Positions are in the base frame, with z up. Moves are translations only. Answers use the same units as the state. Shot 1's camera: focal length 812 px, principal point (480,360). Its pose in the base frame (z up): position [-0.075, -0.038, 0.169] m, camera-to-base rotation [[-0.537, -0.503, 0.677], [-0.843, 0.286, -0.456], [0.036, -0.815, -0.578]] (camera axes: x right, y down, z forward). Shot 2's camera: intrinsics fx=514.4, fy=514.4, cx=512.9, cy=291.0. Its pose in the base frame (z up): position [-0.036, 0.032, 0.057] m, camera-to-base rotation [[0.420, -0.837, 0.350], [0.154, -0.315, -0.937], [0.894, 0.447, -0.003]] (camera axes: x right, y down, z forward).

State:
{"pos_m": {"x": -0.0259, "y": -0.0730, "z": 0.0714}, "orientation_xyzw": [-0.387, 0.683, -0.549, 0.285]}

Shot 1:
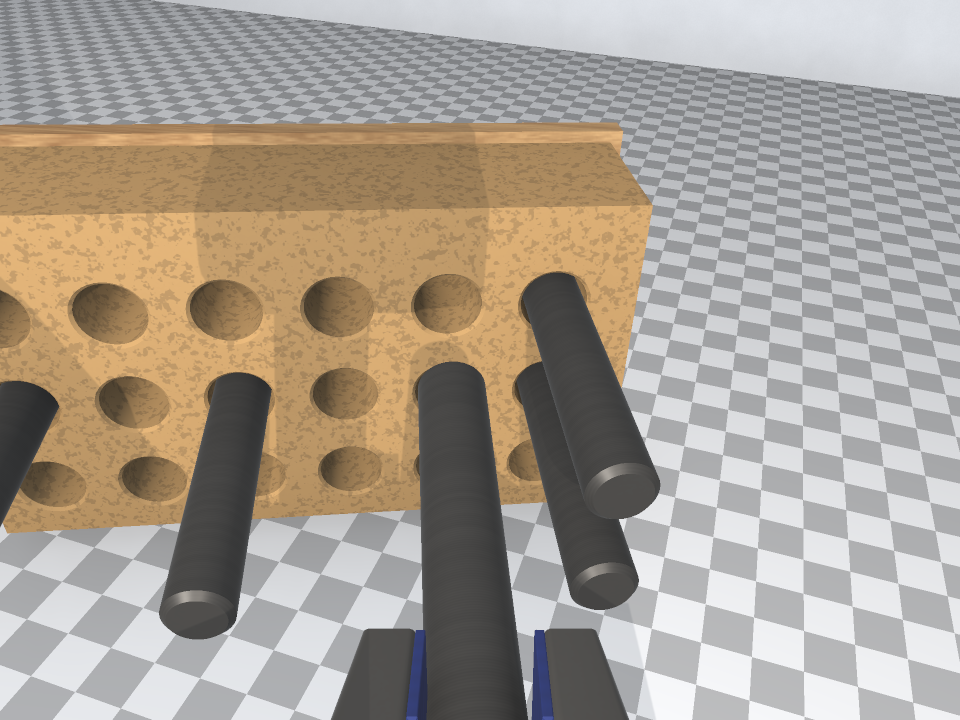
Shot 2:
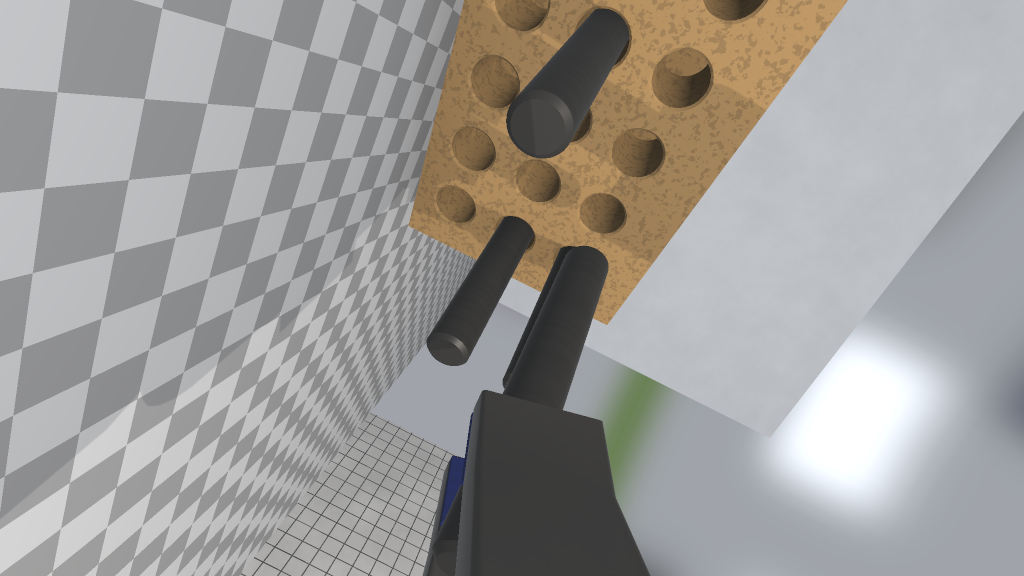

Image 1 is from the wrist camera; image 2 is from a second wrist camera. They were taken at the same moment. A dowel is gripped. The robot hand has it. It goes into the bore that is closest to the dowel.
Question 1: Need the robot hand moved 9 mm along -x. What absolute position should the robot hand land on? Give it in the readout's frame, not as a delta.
{"x": -0.0349, "y": -0.0730, "z": 0.0714}
